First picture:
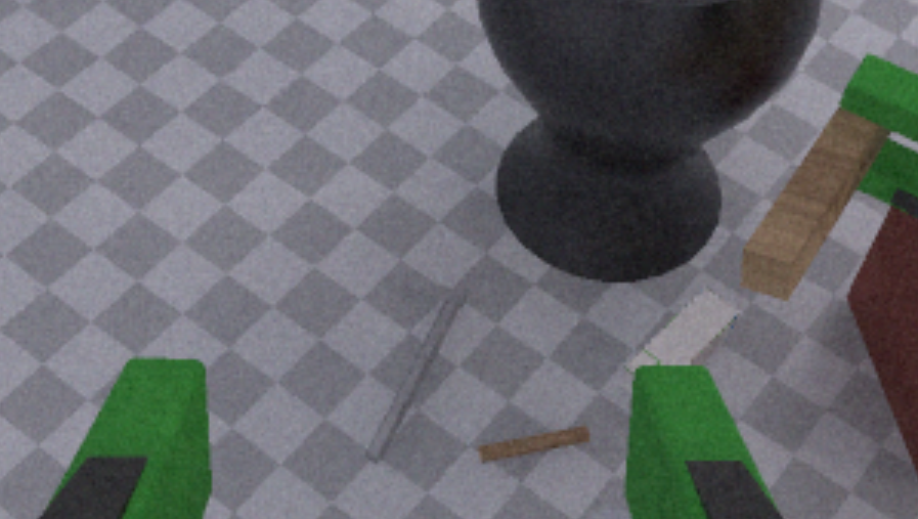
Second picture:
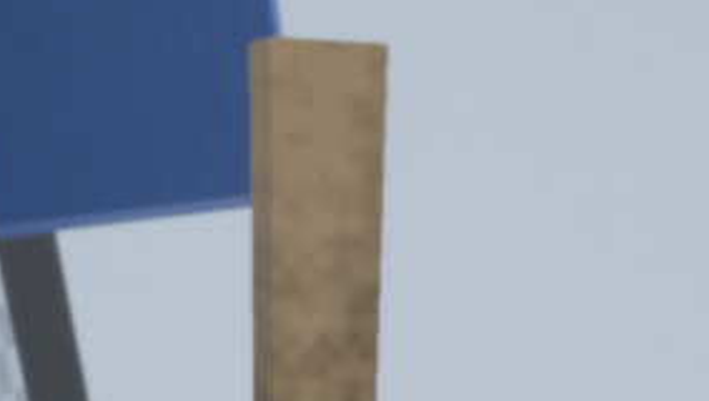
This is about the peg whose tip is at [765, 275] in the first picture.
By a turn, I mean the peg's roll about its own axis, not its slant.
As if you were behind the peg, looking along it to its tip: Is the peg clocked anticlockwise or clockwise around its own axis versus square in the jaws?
Clockwise
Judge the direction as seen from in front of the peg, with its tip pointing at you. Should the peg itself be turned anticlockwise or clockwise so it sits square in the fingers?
Clockwise
